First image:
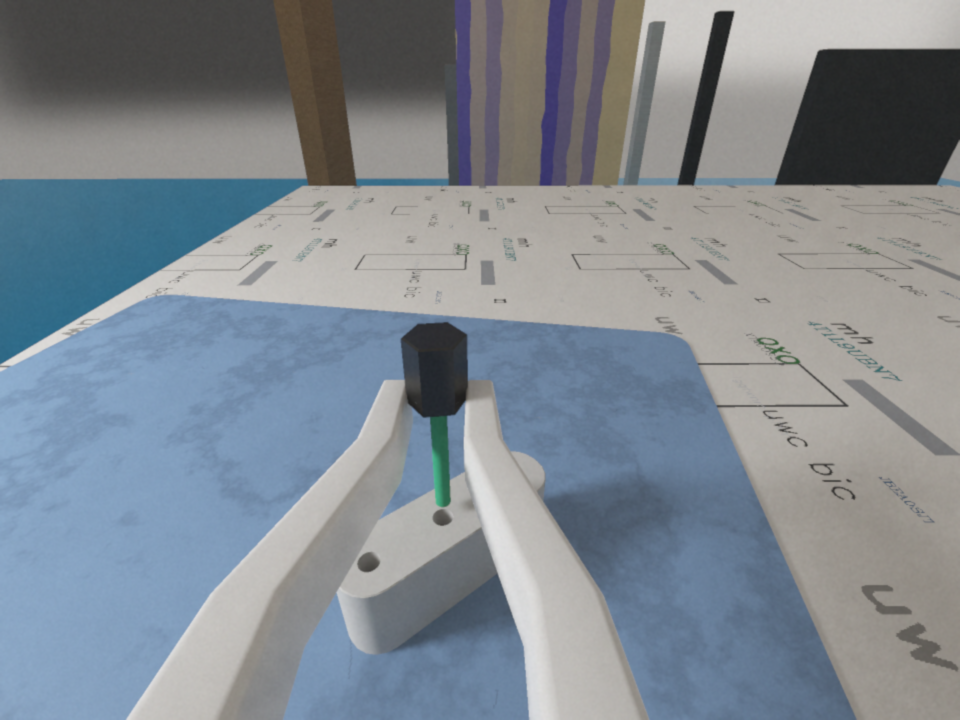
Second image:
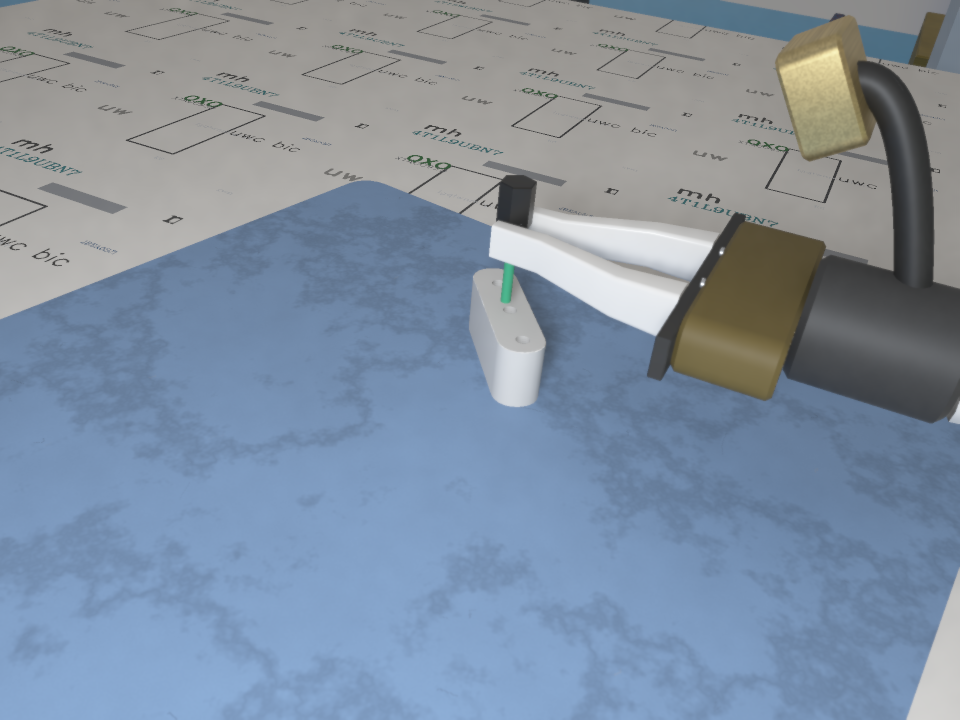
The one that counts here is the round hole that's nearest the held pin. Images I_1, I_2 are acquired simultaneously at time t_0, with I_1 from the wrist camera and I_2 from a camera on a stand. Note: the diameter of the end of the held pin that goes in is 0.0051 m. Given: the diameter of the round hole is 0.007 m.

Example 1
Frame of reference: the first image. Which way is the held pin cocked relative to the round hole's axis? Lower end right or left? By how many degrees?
0°

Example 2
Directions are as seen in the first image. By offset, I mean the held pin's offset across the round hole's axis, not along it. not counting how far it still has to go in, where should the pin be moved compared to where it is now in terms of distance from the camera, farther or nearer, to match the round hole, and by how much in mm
nearer, 2.9 mm

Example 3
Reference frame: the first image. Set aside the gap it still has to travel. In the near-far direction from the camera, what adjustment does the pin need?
Move it nearer the camera.

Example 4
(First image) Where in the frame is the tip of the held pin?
[443, 501]

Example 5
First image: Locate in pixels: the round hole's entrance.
[442, 517]

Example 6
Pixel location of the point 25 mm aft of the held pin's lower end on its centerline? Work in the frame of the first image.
[440, 444]

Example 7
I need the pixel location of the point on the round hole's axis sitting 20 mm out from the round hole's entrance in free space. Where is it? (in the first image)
[440, 474]

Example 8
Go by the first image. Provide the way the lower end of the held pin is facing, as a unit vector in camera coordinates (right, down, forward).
[0.00, 0.86, 0.52]

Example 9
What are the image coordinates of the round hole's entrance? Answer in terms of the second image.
[510, 310]

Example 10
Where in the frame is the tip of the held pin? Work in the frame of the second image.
[505, 300]

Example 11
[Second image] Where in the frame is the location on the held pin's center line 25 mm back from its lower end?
[510, 255]

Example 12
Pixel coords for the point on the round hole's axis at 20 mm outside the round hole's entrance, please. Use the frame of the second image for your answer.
[514, 274]

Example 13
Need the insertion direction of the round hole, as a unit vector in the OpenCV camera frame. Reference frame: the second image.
[-0.08, 0.82, 0.57]

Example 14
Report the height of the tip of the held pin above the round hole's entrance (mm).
4.3

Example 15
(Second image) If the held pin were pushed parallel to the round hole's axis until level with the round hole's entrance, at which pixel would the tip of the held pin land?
[504, 308]

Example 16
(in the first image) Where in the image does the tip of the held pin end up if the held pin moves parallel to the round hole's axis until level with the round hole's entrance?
[443, 510]
